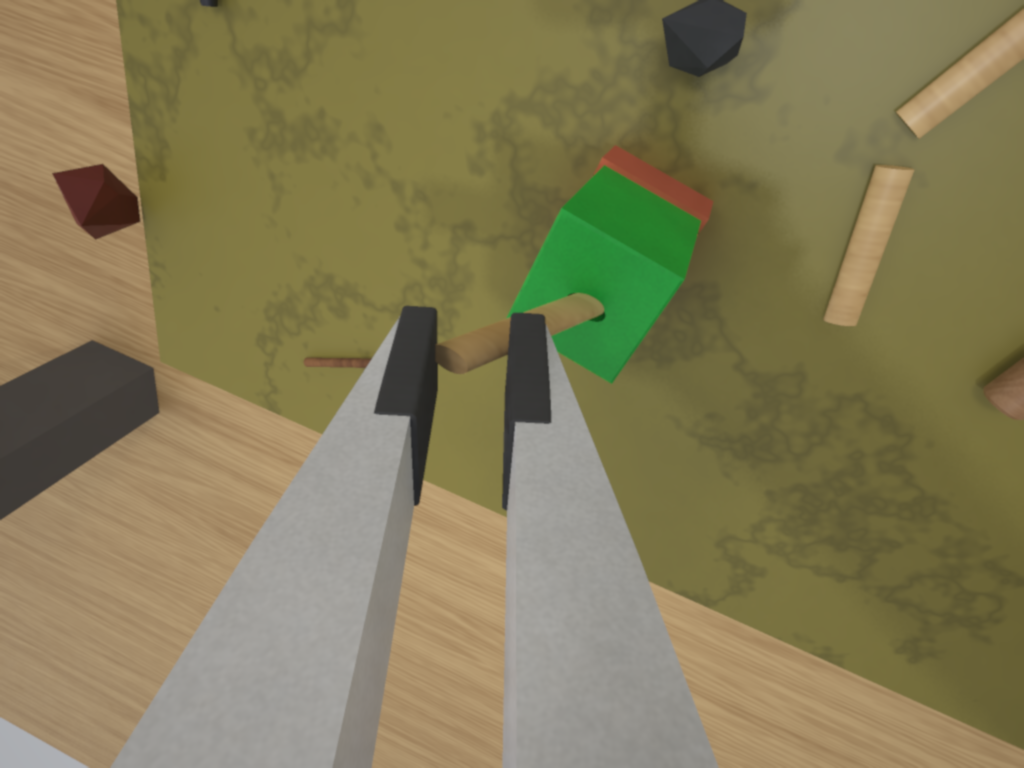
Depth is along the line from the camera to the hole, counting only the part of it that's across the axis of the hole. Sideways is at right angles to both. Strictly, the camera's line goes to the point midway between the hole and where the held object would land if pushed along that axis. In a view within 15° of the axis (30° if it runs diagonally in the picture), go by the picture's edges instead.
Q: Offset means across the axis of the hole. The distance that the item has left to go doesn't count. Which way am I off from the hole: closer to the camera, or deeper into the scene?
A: Closer to the camera.
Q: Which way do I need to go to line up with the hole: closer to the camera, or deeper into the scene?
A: Deeper into the scene.
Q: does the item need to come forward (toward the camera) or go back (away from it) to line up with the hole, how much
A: back, 1.9 mm
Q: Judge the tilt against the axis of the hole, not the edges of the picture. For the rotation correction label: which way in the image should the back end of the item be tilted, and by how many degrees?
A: Right, 21°
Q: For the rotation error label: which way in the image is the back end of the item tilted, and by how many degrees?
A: Left, 21°
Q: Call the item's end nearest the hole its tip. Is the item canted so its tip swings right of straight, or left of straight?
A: Right
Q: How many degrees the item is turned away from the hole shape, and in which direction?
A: 20° counterclockwise
